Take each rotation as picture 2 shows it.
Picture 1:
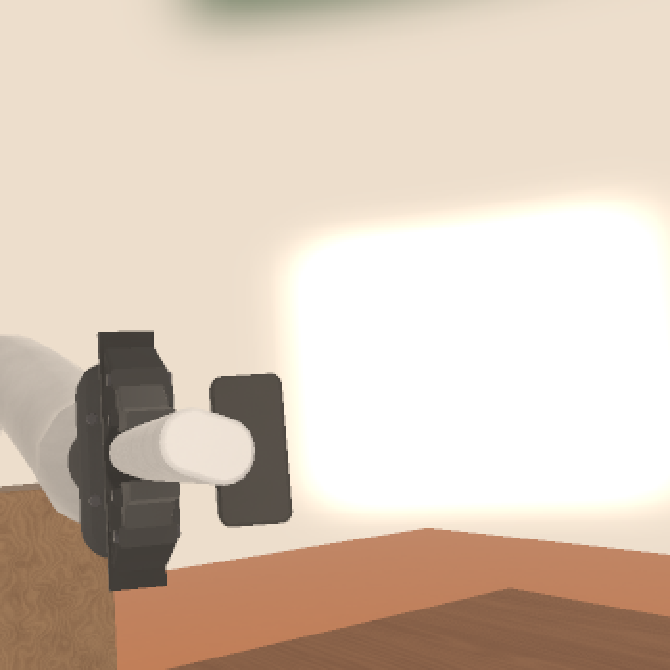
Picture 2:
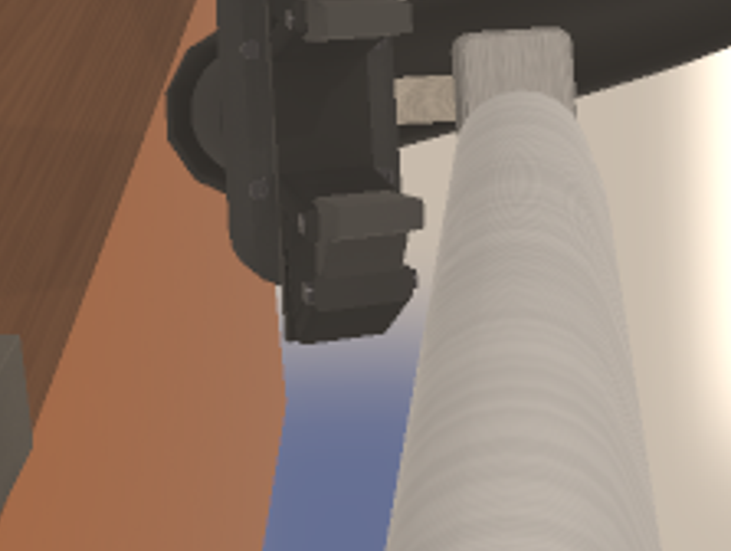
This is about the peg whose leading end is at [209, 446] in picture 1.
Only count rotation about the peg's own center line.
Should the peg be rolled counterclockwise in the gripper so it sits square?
no
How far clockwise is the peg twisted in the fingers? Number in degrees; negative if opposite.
-21
